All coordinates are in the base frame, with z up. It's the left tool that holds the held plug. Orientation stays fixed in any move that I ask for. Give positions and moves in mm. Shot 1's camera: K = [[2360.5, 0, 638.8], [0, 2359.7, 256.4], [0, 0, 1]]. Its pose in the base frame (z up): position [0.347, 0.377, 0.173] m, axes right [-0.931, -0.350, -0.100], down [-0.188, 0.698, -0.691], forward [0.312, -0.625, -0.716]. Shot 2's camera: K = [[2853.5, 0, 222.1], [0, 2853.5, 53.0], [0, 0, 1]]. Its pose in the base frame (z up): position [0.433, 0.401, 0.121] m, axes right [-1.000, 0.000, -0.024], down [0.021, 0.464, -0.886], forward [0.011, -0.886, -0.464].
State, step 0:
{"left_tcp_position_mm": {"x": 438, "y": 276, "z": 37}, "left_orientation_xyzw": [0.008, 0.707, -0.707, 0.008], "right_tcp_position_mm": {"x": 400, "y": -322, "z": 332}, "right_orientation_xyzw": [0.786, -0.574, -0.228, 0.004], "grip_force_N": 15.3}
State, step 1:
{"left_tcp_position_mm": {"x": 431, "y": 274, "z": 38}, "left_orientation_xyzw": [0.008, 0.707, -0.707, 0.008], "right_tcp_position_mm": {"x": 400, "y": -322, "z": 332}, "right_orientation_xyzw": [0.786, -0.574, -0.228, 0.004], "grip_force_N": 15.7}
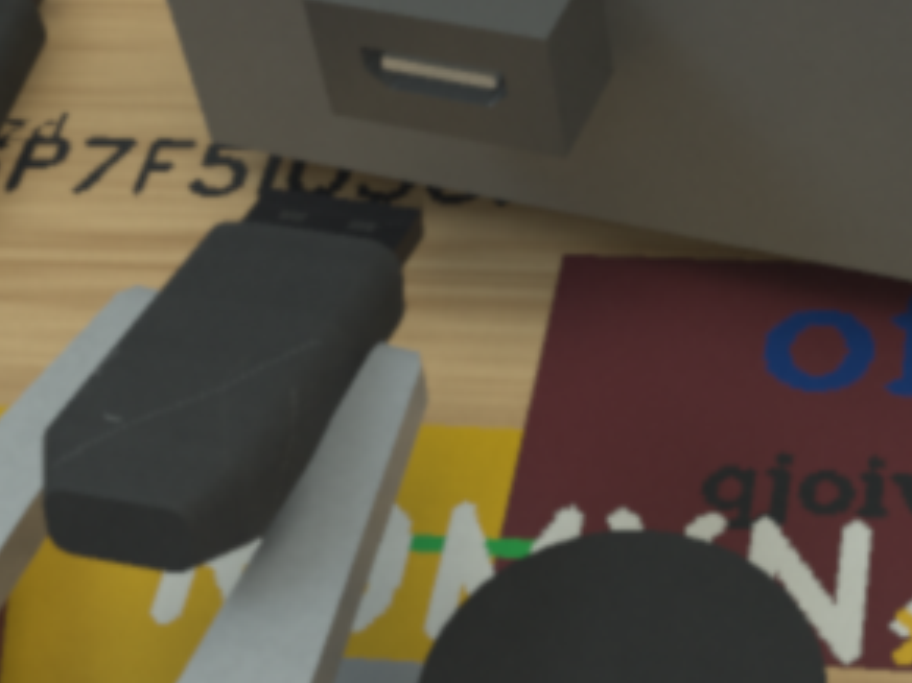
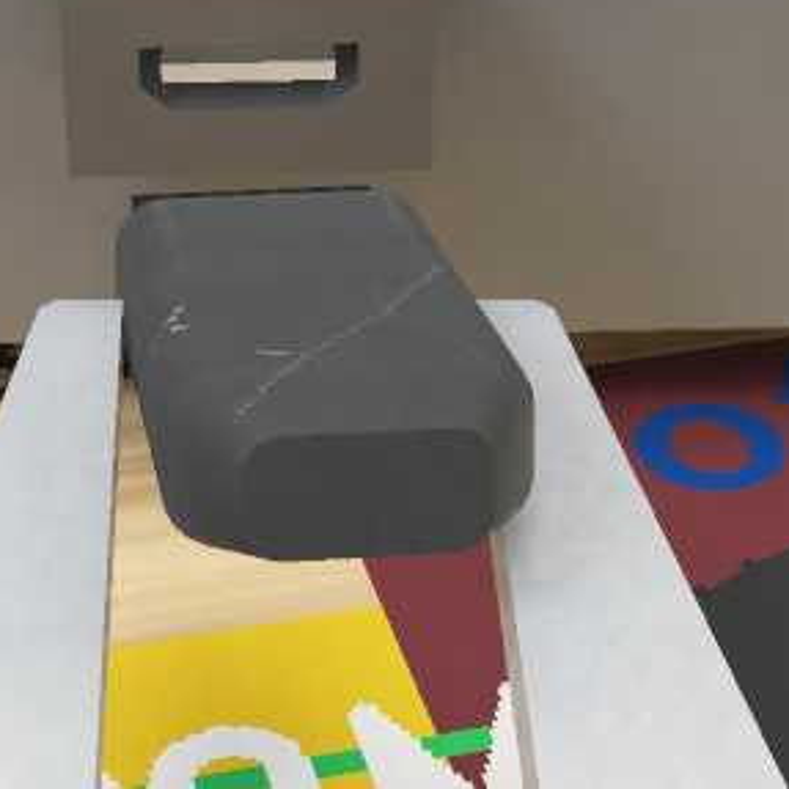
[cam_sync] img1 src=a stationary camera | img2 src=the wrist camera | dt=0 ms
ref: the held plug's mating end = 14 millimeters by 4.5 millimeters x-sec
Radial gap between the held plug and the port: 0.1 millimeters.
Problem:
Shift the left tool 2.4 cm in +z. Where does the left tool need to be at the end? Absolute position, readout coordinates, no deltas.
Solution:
{"x": 431, "y": 274, "z": 62}
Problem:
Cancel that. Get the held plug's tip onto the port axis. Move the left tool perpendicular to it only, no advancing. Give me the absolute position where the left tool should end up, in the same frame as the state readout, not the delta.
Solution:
{"x": 431, "y": 274, "z": 38}
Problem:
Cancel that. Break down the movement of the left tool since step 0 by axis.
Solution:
{"x": -7, "y": -2, "z": 1}
